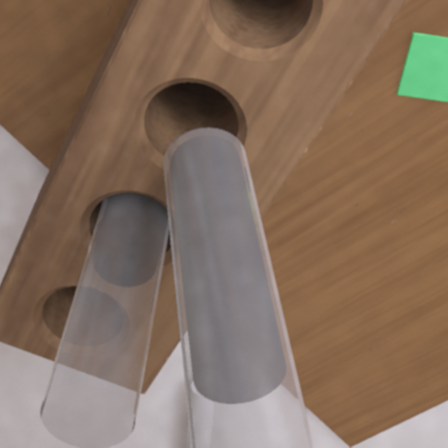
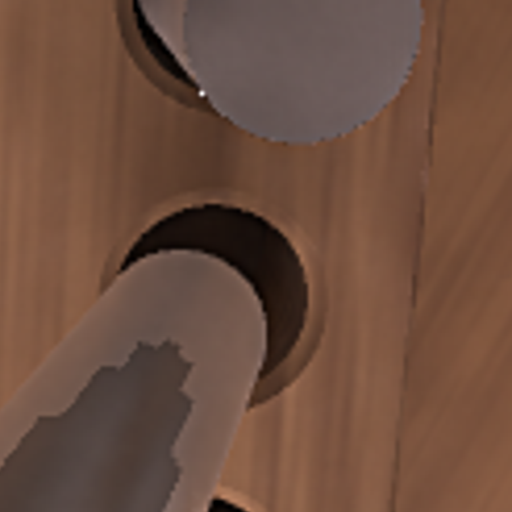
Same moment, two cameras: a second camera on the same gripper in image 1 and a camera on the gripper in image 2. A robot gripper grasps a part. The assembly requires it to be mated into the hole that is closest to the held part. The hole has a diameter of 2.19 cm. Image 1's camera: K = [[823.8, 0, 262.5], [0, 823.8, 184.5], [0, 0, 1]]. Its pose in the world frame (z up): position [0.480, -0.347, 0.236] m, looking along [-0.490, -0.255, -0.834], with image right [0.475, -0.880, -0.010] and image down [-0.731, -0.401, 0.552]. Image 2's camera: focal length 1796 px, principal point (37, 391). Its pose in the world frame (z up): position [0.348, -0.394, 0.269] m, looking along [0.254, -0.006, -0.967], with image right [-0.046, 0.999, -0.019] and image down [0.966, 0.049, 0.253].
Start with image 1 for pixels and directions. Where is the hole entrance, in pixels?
(190, 129)
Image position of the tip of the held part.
(204, 159)
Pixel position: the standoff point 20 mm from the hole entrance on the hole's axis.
(182, 176)
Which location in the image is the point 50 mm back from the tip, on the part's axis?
(233, 333)
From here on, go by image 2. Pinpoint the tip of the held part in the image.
(182, 332)
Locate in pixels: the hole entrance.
(212, 304)
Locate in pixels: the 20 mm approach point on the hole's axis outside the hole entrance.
(227, 345)
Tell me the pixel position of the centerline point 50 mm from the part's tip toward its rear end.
(103, 464)
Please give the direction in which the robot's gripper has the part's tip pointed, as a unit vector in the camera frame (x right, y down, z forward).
[0.20, -0.24, 0.95]
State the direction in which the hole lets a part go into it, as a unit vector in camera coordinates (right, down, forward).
[0.02, -0.25, 0.97]
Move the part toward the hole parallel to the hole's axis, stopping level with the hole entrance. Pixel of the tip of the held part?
(176, 310)
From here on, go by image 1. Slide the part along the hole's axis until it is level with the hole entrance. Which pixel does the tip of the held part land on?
(208, 133)
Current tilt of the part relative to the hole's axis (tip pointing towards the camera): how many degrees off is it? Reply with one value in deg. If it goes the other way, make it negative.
+3.4
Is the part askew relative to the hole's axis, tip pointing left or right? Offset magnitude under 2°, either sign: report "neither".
Left
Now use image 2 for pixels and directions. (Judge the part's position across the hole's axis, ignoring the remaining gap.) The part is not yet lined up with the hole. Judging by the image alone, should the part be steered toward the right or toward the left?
Toward the right
